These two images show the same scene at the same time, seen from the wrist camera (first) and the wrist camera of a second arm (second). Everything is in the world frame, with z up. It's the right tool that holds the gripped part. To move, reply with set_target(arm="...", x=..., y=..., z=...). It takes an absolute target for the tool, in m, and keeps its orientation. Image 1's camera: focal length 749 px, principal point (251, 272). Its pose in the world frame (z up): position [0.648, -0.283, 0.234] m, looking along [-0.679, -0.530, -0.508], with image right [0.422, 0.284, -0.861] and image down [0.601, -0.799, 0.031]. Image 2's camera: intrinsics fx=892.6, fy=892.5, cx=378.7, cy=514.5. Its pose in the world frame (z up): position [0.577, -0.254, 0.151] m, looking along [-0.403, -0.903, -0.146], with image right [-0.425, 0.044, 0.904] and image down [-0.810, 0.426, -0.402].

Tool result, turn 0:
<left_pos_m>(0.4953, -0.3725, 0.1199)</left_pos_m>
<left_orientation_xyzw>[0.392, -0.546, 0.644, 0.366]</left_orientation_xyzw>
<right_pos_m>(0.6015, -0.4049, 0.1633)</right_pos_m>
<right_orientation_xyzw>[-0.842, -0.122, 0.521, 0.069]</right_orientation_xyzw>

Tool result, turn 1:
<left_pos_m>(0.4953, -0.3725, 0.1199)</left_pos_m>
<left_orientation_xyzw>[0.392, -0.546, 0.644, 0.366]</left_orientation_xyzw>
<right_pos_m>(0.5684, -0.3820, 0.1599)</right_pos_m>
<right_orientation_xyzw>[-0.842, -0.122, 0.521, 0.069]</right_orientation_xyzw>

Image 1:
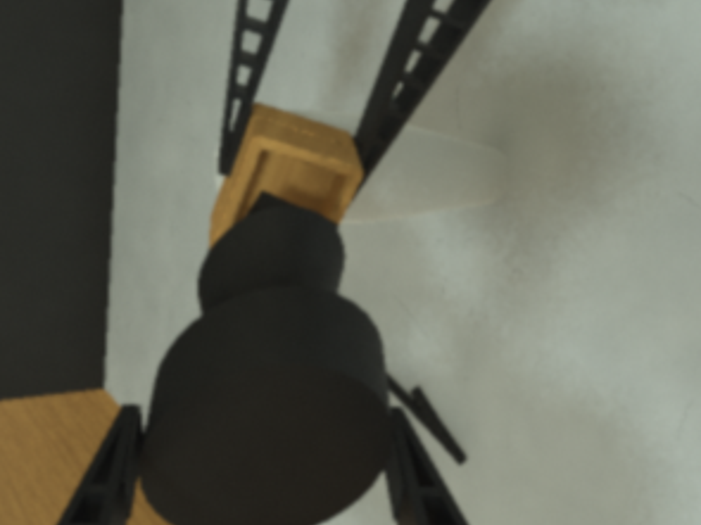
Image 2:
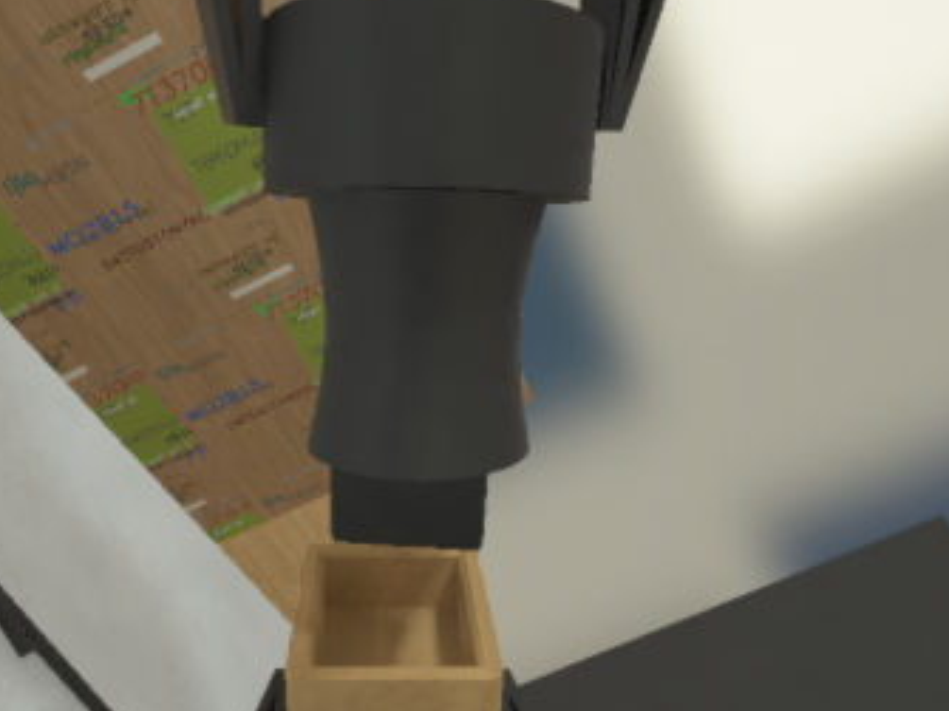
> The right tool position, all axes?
(0.5684, -0.3820, 0.1599)
